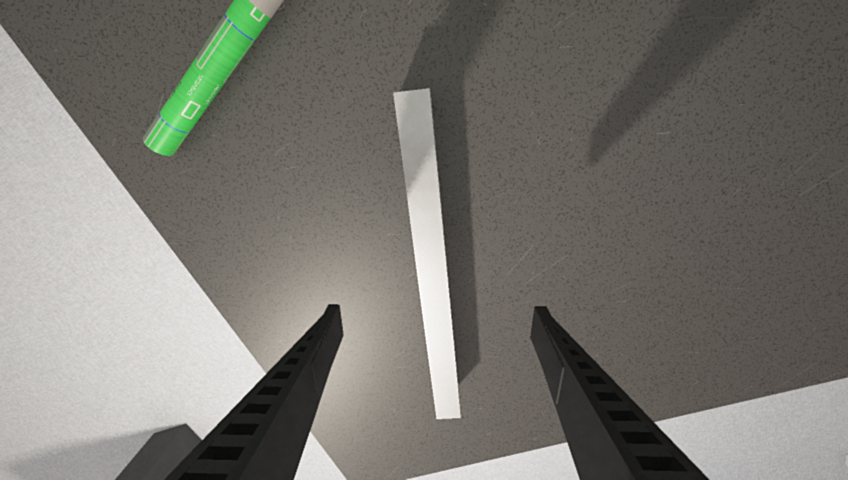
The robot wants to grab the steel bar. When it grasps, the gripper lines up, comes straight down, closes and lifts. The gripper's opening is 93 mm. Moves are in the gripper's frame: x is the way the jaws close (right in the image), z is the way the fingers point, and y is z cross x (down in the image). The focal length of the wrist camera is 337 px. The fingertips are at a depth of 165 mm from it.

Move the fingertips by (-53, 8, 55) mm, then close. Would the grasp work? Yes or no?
No
